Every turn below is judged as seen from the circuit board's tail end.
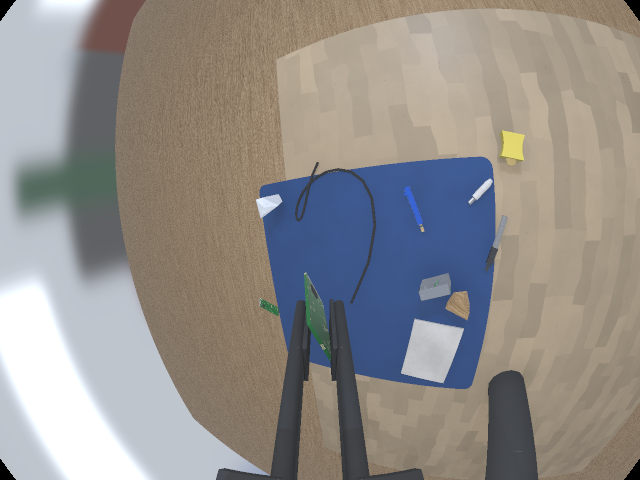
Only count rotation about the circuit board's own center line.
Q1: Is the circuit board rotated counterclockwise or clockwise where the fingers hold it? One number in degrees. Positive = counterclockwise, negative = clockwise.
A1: 25
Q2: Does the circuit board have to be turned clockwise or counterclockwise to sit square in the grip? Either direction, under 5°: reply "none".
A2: clockwise
